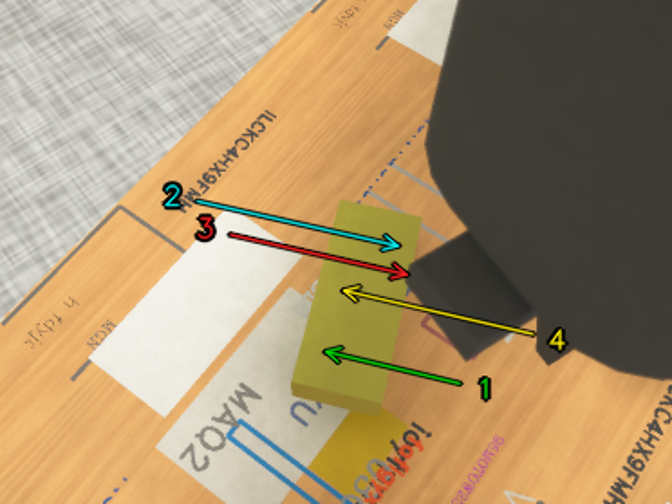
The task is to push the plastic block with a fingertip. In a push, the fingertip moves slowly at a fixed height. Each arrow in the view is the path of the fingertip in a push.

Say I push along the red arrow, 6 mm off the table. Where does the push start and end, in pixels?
From (230, 234) to (406, 274)

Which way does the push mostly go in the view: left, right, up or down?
right

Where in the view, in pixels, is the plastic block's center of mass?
(358, 304)

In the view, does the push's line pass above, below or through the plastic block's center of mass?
Above it

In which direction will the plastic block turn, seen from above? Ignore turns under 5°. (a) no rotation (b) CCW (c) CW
c
